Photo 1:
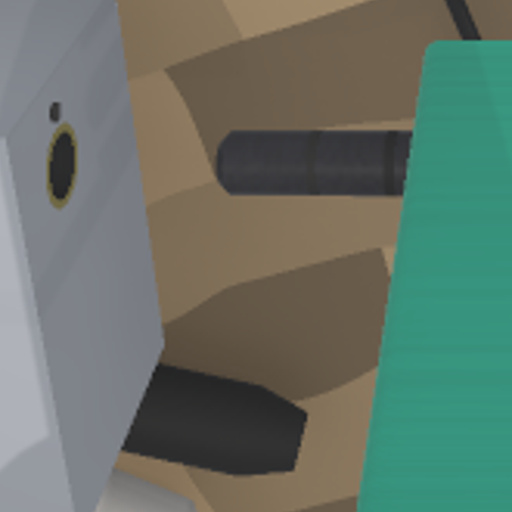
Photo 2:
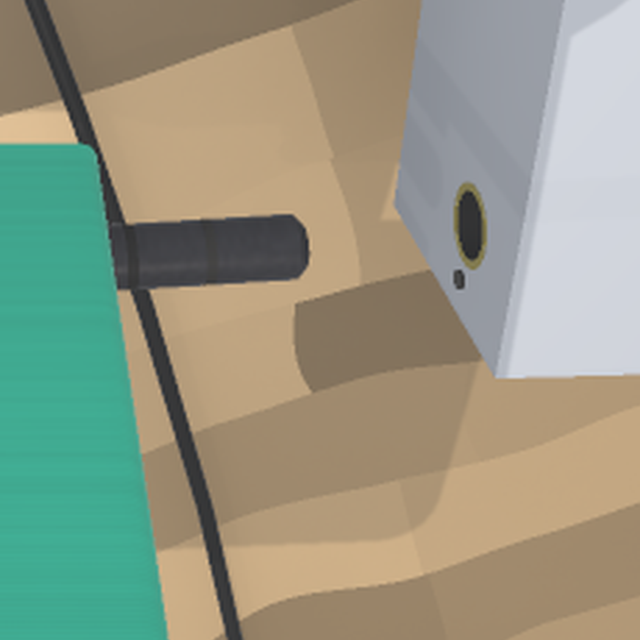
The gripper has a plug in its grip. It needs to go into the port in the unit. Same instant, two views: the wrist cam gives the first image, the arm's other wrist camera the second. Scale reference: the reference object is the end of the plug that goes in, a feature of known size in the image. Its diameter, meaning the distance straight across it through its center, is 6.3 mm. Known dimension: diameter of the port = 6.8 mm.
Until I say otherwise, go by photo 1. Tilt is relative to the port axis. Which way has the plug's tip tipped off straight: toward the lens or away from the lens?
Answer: Away from the lens, by 2°.
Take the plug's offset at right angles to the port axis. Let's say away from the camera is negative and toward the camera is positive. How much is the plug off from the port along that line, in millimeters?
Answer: +1.4 mm
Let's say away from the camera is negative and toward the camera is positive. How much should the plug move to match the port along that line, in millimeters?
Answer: -1.4 mm
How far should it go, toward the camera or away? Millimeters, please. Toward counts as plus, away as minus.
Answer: -1.4 mm
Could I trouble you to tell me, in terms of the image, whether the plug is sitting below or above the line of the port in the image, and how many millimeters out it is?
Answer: Above, 0.7 mm
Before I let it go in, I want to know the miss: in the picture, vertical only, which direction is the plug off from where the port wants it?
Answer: Up
